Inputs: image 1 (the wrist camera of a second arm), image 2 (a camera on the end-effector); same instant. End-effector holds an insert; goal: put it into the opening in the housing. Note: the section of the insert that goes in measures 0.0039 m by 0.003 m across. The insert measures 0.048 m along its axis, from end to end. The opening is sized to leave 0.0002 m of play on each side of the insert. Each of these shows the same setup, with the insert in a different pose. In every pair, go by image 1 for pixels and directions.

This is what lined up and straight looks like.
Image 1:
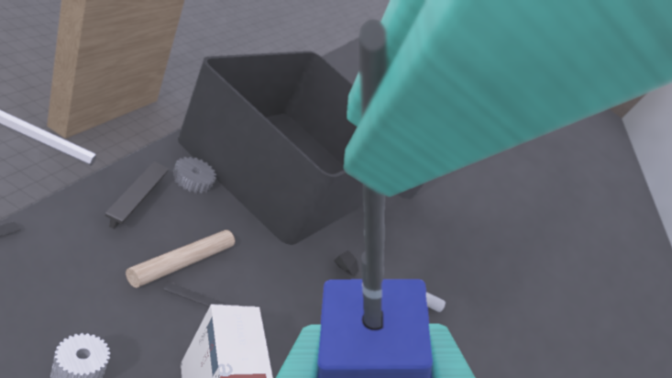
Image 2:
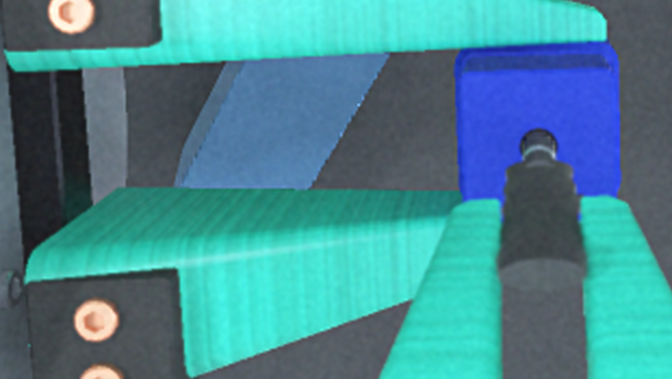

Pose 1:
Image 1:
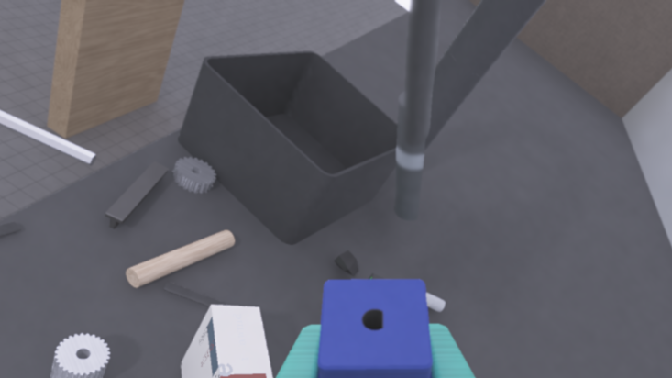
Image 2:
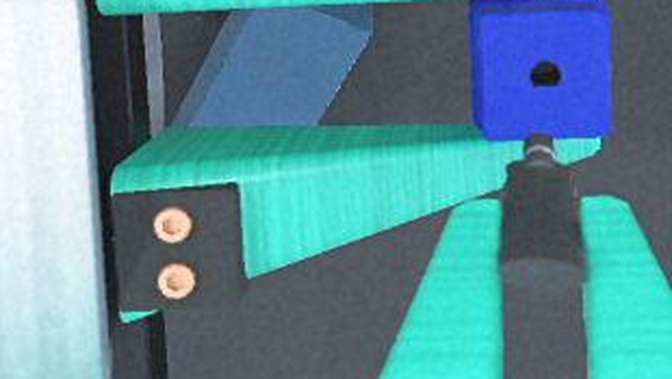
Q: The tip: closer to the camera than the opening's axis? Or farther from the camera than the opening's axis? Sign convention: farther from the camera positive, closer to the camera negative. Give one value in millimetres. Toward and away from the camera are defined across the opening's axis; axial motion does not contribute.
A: -2.3
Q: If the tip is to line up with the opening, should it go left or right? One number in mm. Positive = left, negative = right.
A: 4.6
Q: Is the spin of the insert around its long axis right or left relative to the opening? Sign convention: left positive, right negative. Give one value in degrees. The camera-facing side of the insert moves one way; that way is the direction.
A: 7
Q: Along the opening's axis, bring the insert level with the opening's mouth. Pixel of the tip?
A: (401,331)
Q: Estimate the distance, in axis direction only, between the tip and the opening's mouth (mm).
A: 27.4

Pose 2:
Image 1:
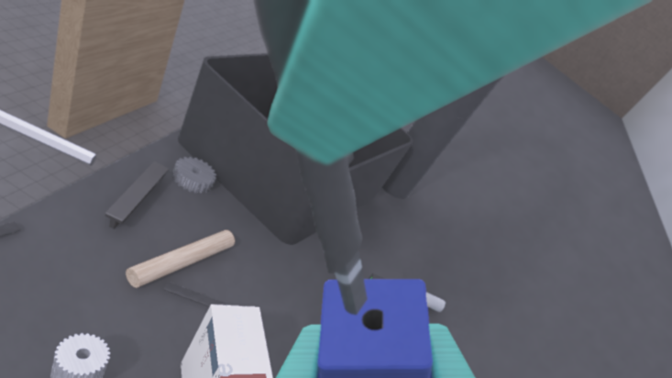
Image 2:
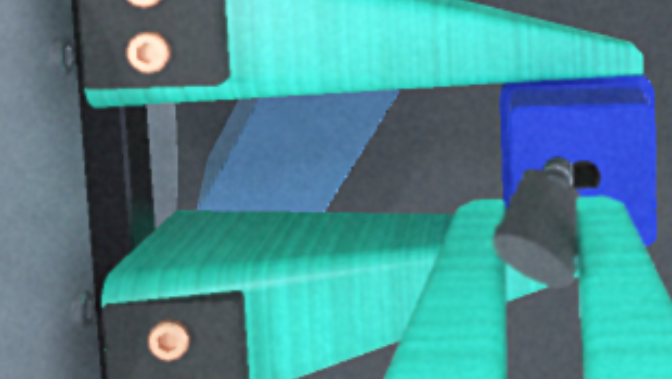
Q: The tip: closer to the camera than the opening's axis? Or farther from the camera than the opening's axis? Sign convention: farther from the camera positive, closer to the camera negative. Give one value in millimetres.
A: -3.2
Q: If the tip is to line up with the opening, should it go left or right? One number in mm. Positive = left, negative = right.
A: -2.9
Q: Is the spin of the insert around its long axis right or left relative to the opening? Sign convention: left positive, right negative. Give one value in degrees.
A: 31
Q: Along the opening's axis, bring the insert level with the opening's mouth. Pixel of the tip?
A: (358,336)
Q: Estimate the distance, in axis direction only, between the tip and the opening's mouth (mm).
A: 8.7
